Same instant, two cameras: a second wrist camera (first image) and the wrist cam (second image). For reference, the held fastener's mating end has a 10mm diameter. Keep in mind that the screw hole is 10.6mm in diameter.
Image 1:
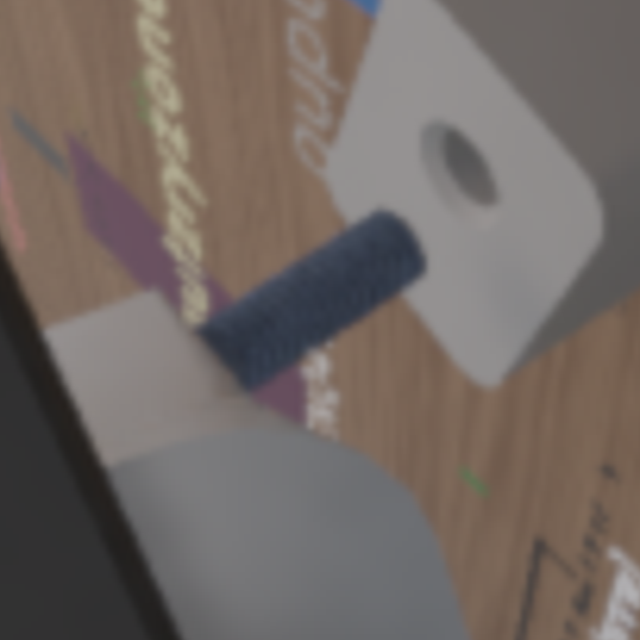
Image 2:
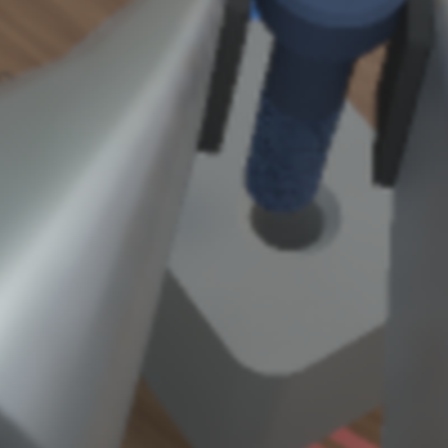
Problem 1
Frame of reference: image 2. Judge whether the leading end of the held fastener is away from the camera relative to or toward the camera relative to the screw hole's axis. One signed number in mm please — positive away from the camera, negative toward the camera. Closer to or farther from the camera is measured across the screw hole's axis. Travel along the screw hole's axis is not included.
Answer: -3

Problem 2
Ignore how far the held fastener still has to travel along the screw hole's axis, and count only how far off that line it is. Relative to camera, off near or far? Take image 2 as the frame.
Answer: Near

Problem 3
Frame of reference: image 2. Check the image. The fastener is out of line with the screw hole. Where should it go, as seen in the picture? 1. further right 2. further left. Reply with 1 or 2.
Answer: 1

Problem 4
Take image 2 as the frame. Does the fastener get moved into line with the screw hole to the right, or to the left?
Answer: right

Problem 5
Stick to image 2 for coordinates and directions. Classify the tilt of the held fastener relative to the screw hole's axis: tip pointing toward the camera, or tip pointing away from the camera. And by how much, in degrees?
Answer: 5° away

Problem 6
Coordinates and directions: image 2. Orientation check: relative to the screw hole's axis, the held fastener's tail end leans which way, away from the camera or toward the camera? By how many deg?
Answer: 5° toward
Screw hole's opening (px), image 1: [458, 175]
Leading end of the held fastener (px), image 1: [398, 243]
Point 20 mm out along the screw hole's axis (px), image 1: [327, 252]
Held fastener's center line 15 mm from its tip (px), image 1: [302, 308]
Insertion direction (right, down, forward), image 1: [0.85, -0.48, 0.21]
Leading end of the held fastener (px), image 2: [280, 181]
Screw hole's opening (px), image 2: [289, 213]
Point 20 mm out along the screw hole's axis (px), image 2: [309, 140]
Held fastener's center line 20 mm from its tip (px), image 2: [298, 112]
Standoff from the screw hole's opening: 12 mm
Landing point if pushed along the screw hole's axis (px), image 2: [269, 224]
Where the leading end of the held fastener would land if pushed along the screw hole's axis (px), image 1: [477, 197]

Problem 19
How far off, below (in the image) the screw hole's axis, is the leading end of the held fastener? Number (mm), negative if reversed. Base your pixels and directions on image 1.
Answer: 3

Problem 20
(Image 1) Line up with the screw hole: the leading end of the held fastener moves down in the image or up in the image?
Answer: Up
